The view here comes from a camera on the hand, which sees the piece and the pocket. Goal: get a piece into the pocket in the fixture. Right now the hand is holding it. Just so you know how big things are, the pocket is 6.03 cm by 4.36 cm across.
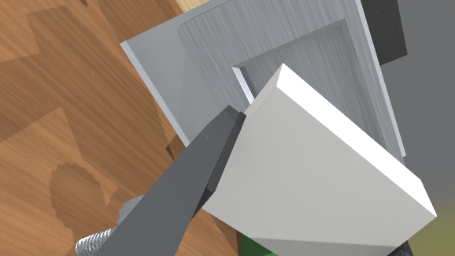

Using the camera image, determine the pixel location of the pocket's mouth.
[317, 117]
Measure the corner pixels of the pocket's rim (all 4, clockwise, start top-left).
[238, 69], [341, 25], [385, 159], [297, 189]
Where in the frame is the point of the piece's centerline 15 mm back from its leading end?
[313, 195]
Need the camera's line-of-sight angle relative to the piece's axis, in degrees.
29
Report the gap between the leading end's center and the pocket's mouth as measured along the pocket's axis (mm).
42.3
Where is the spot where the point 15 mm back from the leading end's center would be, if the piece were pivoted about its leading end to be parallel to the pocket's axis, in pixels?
[313, 195]
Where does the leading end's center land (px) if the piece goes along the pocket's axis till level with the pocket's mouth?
[314, 123]
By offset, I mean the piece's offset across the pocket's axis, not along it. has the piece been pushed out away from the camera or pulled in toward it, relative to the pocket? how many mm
pushed out away from the camera, 2.9 mm
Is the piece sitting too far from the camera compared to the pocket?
Yes
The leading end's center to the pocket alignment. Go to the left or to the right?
Right
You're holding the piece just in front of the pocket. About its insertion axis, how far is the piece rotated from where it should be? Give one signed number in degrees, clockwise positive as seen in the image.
-28°
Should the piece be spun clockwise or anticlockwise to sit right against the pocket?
clockwise
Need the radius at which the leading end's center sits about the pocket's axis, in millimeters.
3.1
